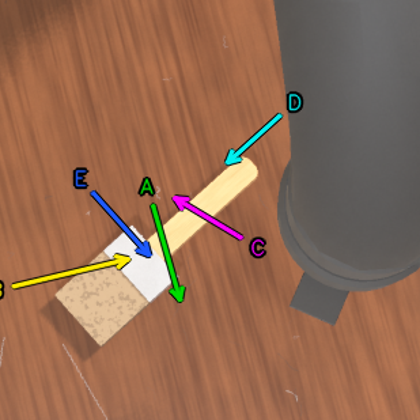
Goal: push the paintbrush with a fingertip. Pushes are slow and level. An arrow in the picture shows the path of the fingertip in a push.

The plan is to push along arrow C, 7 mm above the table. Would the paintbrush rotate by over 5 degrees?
Yes.
